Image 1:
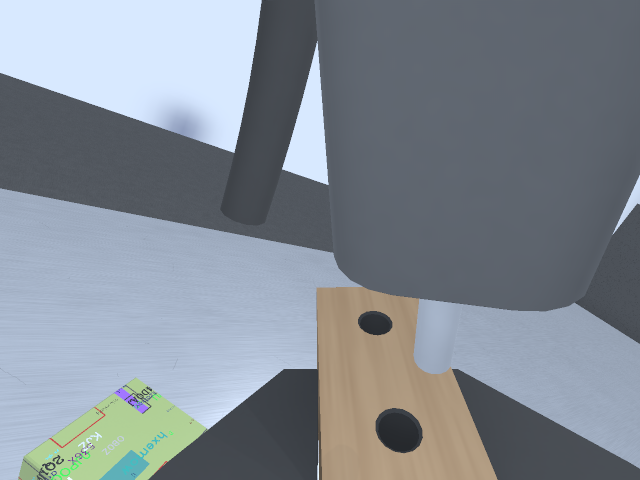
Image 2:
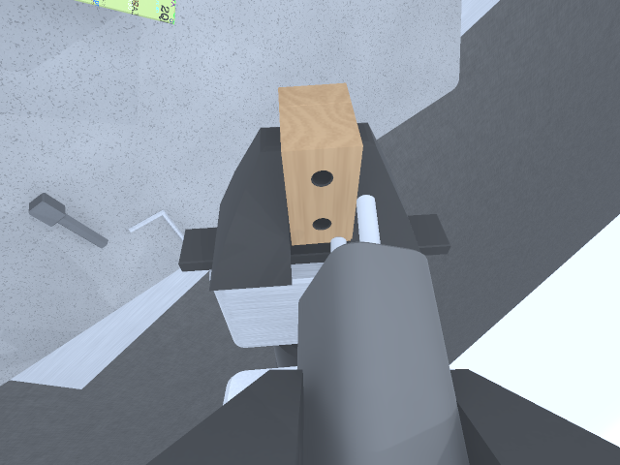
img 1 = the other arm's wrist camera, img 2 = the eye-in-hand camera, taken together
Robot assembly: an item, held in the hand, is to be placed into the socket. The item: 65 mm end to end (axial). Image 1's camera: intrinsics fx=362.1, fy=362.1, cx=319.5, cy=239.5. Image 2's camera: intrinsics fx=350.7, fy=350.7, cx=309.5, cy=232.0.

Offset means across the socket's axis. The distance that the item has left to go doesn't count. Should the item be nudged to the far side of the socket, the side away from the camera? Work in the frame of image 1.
No
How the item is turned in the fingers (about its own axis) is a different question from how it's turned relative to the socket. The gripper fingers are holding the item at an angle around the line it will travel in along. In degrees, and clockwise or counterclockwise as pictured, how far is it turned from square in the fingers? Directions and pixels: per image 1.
17 degrees, clockwise
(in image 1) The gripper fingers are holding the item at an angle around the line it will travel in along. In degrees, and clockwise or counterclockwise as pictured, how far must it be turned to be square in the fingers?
17 degrees, counterclockwise
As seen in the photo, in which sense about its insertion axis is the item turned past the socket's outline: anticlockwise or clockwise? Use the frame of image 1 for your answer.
clockwise
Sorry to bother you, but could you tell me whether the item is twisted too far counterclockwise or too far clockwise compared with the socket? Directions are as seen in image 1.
Clockwise
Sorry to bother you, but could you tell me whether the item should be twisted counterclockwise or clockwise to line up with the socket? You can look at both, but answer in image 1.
Counterclockwise
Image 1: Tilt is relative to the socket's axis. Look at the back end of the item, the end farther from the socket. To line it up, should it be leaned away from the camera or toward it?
Away
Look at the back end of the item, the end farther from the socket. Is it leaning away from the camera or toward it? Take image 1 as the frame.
Toward it
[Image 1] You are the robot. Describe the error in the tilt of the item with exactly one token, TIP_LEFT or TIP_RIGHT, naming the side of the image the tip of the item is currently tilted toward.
TIP_RIGHT
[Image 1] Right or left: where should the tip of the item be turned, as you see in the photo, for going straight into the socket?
left
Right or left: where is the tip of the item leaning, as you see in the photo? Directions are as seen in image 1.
right
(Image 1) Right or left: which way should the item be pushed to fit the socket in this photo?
It should be pushed to the left.
